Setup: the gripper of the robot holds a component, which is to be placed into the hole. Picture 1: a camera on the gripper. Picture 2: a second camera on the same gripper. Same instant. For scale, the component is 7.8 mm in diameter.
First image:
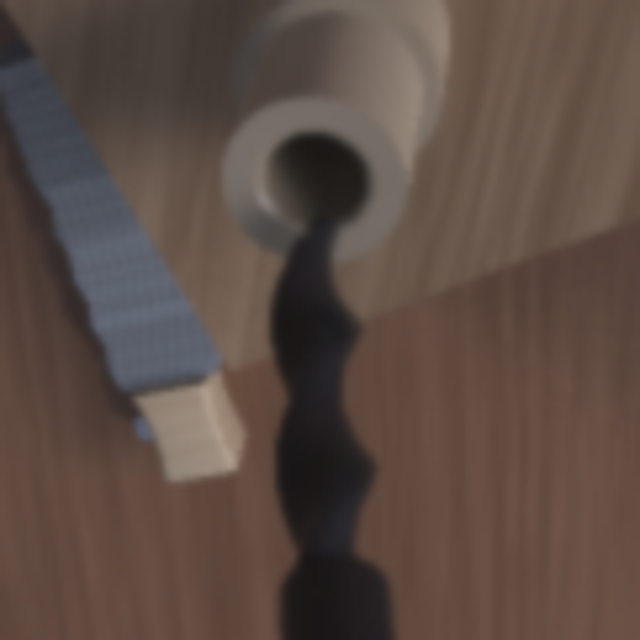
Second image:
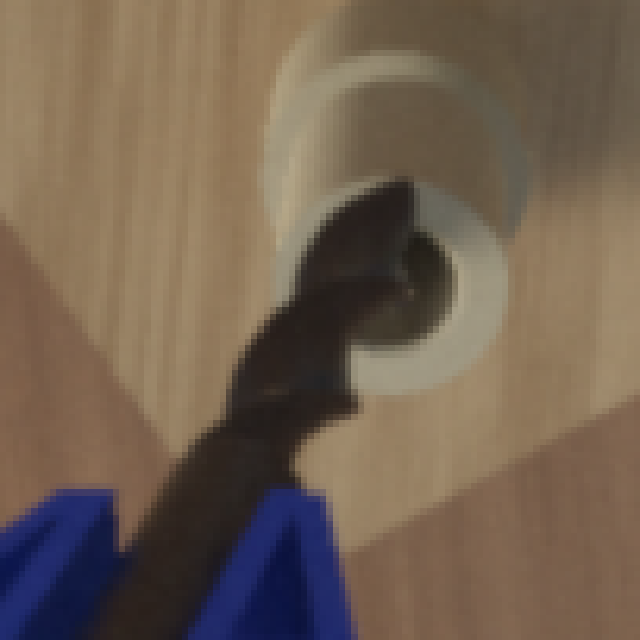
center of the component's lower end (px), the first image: (311, 250)
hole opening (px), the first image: (314, 182)
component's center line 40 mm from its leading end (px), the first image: (330, 530)
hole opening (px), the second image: (390, 288)
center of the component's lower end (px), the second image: (384, 227)
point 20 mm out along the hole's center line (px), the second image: (384, 405)
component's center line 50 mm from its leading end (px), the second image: (225, 524)
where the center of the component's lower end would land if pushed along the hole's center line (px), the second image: (385, 214)
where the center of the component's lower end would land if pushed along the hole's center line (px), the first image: (314, 237)
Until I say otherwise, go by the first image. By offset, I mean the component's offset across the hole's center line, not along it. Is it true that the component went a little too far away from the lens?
Yes
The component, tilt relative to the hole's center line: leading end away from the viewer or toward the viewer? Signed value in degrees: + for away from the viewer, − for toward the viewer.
-1
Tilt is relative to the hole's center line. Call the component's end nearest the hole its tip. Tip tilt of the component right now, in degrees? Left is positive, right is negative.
+9°
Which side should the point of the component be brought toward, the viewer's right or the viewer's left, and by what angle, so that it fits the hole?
The viewer's right, 9°
